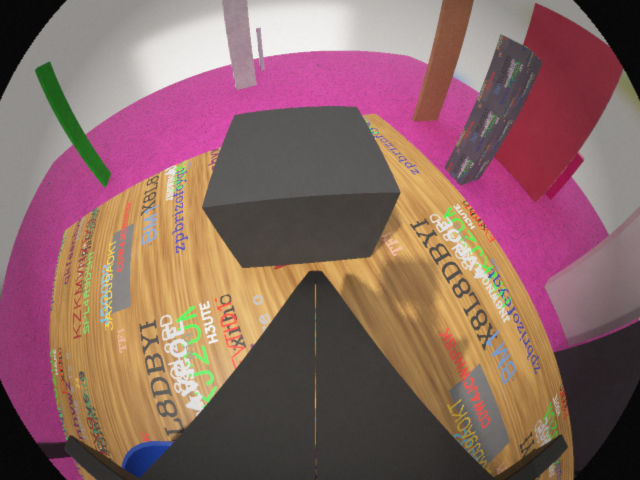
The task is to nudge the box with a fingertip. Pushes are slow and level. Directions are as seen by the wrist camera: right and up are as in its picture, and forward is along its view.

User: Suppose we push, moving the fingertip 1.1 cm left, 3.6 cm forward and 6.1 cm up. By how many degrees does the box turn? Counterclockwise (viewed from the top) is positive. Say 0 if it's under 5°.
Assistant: 0
